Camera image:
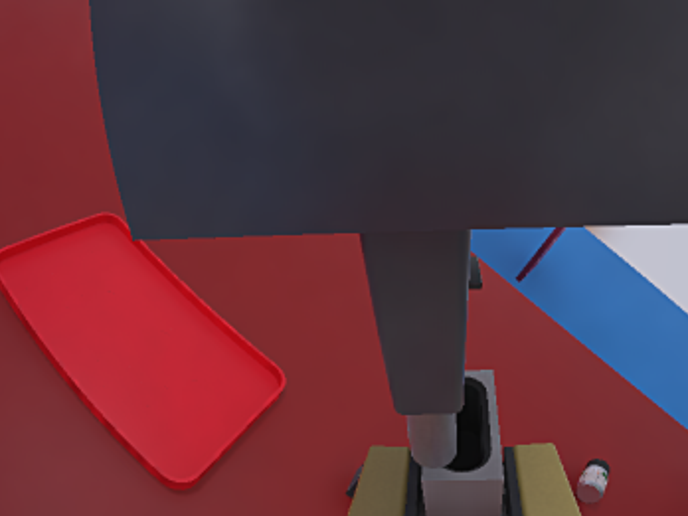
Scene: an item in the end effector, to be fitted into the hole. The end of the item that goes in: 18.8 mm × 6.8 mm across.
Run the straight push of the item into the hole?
No. Twist the item 2° clockwise, as seen from its tail end. Shift the item 4 mm right and 1 mm away from the camera. Then push it straight in.
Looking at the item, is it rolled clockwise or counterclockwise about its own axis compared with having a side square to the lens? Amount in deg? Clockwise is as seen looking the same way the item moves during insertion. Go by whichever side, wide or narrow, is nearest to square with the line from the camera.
Clockwise, 3°
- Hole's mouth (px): [461, 419]
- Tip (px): [433, 422]
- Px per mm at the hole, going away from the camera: 4.6
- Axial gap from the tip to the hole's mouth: 1 mm
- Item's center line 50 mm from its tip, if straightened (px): [415, 86]
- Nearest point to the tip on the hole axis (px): [461, 415]
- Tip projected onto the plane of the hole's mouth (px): [433, 426]
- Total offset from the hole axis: 5 mm
